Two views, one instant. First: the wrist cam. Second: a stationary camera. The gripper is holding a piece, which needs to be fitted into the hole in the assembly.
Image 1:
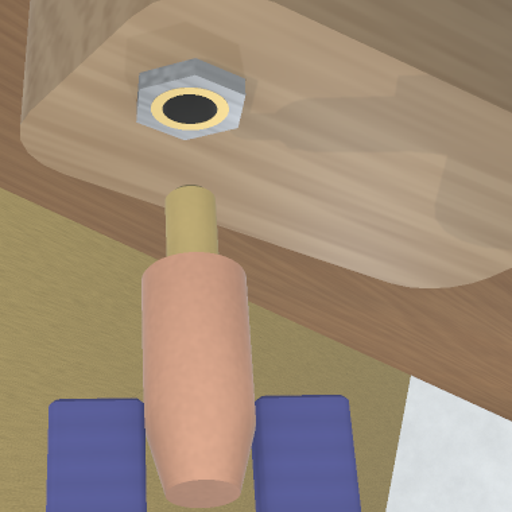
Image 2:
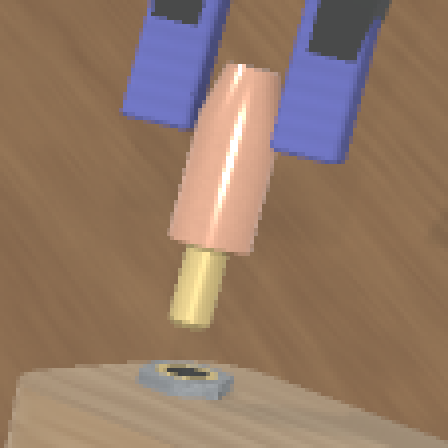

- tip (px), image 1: (190, 194)
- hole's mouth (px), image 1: (189, 109)
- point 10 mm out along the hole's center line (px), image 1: (188, 192)
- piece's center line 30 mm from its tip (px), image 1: (201, 448)
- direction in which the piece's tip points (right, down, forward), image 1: [-0.03, -0.86, 0.51]
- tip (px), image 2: (188, 327)
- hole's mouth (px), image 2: (186, 372)
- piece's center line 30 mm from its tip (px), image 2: (245, 102)
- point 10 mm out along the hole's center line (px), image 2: (200, 298)
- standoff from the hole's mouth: 7 mm
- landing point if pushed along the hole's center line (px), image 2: (178, 380)
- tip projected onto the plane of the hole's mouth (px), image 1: (190, 137)
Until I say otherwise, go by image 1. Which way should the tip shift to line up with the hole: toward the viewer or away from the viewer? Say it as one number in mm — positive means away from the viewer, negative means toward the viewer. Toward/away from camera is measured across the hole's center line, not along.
-6
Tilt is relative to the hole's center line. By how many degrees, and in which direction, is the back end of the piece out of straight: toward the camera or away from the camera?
8°, toward the camera
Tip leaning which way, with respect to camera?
Away from the camera.
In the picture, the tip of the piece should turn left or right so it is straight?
right
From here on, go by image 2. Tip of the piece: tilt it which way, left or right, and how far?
4° to the right
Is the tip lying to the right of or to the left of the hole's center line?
left
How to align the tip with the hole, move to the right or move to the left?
right
